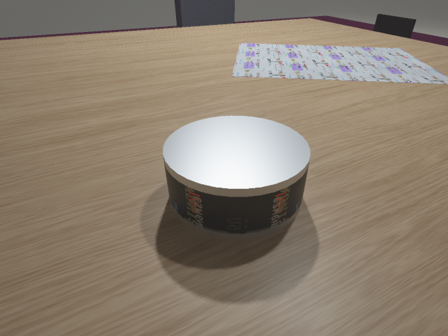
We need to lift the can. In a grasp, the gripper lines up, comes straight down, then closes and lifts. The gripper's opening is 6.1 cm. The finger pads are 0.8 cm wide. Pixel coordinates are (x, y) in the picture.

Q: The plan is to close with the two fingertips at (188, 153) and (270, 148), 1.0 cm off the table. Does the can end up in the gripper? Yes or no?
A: No
